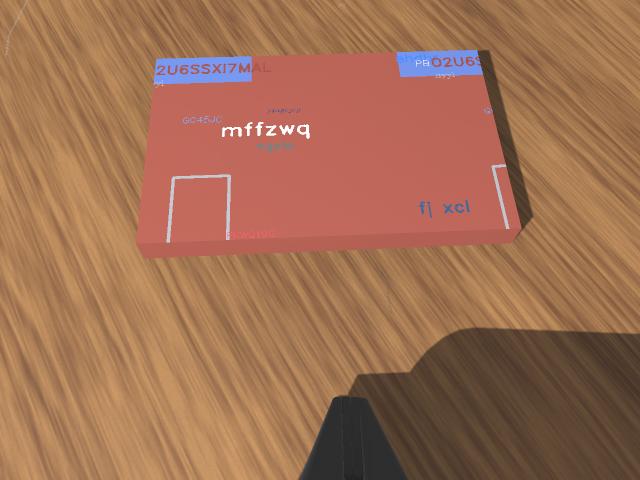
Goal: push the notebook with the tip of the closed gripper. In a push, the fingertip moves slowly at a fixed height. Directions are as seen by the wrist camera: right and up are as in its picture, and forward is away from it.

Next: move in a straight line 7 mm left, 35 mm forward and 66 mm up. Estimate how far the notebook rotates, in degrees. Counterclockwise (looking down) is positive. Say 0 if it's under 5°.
0

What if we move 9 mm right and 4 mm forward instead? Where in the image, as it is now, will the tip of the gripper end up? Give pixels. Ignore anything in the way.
(379, 398)
